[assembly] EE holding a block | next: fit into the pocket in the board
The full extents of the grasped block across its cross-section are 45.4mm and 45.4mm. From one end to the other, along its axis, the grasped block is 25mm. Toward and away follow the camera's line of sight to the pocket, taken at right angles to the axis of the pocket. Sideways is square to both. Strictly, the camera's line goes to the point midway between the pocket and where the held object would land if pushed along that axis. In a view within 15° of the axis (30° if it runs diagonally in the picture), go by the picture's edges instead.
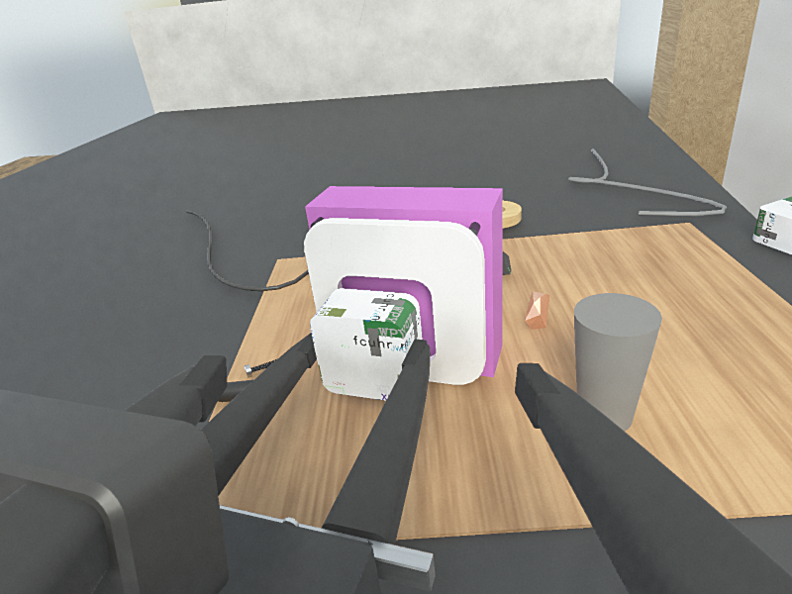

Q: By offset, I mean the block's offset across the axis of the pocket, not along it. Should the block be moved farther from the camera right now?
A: Yes
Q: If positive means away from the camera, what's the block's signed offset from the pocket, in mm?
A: -2.1 mm
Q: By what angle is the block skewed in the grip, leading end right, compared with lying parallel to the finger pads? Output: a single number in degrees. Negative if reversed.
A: 0
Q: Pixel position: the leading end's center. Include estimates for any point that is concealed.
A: [377, 330]
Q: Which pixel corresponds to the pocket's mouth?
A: [386, 320]
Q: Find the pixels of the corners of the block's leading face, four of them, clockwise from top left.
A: [329, 287], [418, 294], [425, 372], [342, 362]
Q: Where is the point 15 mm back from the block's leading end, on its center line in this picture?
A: [367, 347]
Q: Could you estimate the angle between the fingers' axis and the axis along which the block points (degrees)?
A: 0
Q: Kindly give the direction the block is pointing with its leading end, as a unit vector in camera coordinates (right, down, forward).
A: [0.31, -0.50, 0.81]
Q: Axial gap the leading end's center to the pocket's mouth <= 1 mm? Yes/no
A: no
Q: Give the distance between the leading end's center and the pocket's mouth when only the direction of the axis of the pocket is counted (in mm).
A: 13.1
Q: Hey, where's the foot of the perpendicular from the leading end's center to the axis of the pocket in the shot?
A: [378, 334]
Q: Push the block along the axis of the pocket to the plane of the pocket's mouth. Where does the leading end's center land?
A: [386, 316]
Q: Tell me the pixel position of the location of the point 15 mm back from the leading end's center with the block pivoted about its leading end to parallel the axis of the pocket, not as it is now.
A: [367, 347]
